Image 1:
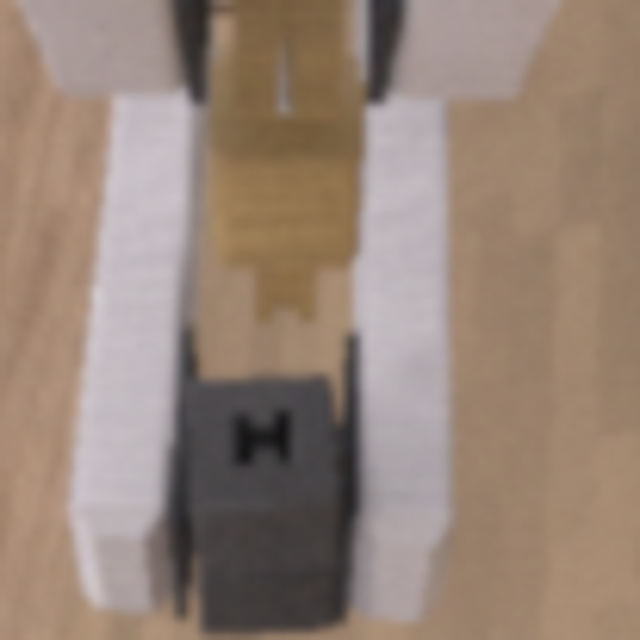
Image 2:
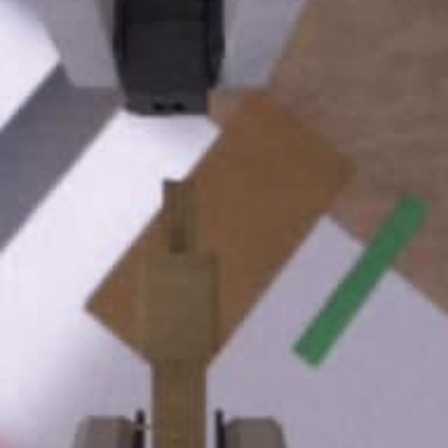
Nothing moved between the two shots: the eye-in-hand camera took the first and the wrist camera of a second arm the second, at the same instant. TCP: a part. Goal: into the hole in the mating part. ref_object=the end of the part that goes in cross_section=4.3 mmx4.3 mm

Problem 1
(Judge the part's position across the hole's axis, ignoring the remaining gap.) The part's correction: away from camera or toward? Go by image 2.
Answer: Away from the camera.
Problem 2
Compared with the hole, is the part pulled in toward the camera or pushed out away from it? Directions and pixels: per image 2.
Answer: Pulled in
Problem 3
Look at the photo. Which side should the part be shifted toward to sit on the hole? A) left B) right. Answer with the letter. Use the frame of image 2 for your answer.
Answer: A
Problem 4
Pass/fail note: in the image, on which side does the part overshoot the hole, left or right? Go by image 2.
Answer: Right
